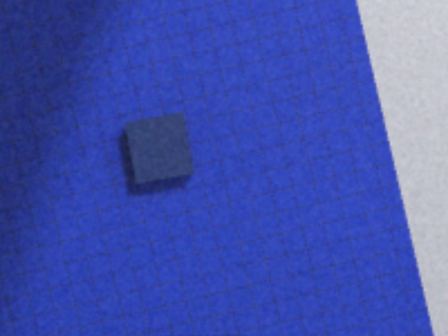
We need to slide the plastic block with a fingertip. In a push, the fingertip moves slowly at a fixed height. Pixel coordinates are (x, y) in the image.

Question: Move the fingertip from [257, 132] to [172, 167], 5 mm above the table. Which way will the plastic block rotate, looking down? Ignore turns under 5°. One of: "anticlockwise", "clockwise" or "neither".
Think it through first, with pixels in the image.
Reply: In the image, it goes mostly left.
The center of mass is at [160, 147].
The push's line passes below the center of mass.
Pushing left, below the center of mass, turns it clockwise.
Answer: clockwise
